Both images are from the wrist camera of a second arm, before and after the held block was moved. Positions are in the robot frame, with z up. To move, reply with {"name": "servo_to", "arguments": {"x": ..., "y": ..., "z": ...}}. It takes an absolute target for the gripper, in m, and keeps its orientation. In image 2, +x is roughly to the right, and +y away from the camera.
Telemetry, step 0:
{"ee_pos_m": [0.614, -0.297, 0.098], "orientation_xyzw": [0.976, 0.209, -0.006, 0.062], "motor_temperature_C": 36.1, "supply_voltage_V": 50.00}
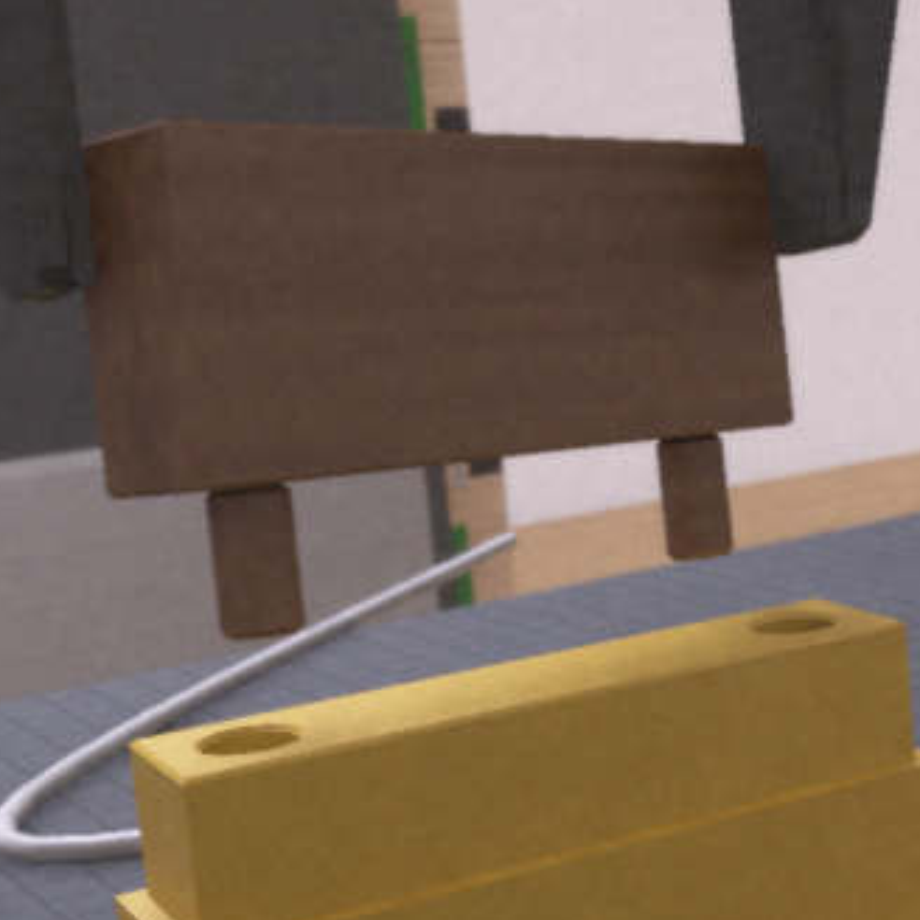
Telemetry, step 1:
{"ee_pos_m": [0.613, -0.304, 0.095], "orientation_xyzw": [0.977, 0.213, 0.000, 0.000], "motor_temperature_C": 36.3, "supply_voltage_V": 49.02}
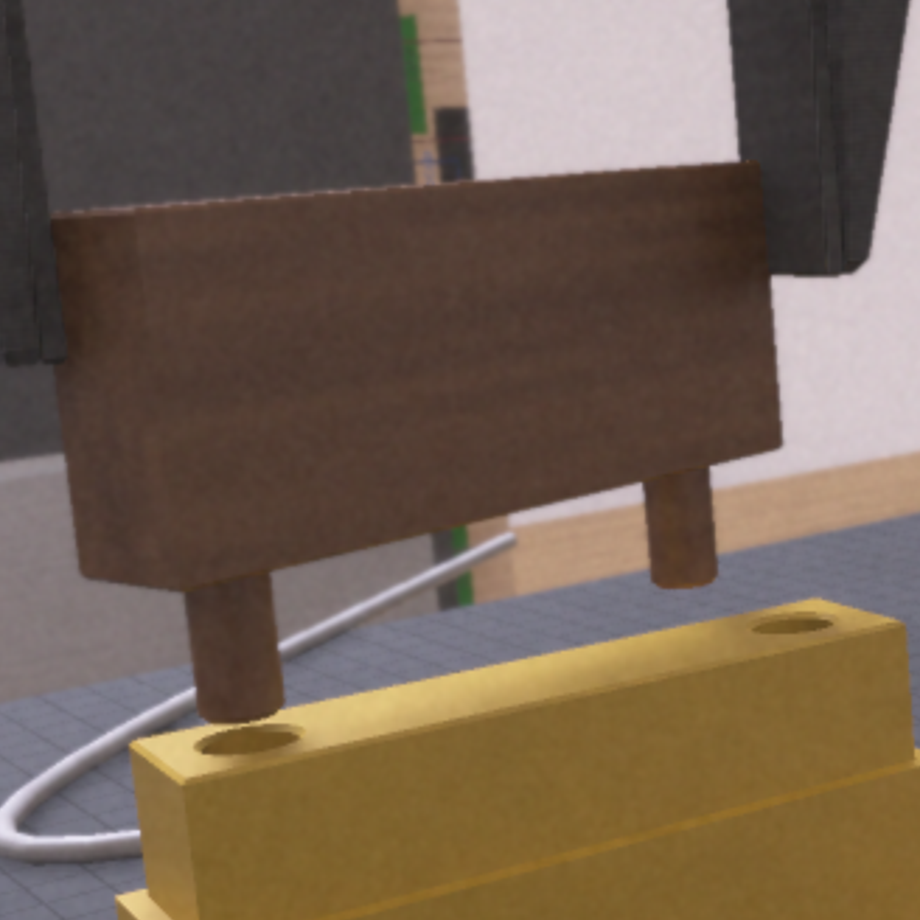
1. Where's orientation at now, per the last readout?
[0.977, 0.213, 0.000, 0.000]

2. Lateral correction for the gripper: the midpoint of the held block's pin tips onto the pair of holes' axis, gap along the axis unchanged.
{"name": "servo_to", "arguments": {"x": 0.617, "y": -0.310, "z": 0.095}}
